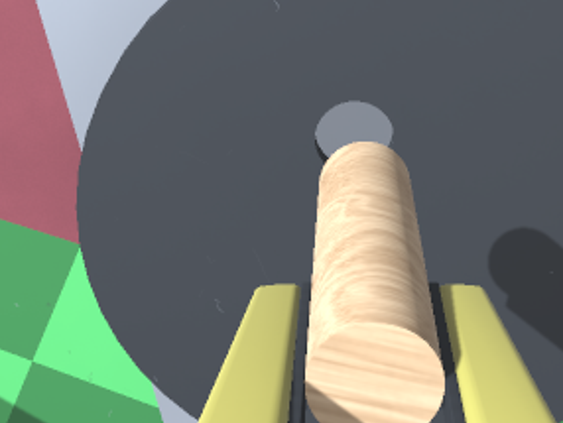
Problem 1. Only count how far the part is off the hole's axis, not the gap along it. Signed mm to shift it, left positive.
1 mm
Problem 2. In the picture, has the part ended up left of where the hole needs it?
No
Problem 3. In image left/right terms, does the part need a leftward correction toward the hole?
Yes
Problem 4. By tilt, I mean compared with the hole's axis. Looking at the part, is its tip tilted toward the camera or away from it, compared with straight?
away
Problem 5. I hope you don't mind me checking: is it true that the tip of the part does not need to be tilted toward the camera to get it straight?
No
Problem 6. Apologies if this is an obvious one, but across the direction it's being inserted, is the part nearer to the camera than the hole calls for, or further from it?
nearer
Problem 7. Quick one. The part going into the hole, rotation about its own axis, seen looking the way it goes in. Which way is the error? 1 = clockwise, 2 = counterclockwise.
1
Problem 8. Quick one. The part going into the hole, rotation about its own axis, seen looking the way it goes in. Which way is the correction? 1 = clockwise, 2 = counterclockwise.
2
